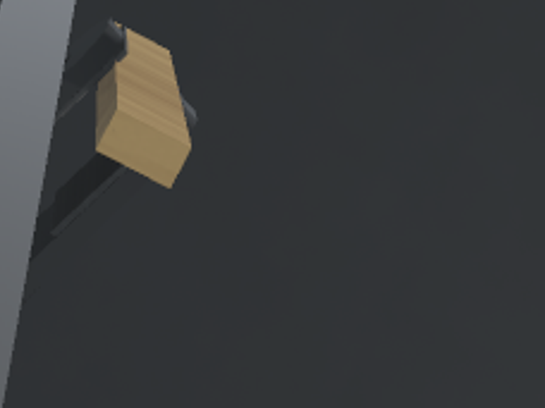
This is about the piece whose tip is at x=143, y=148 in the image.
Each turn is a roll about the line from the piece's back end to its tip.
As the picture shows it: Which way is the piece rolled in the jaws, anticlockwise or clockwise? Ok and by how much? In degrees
anticlockwise, 20°
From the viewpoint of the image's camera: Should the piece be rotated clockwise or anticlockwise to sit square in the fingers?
clockwise
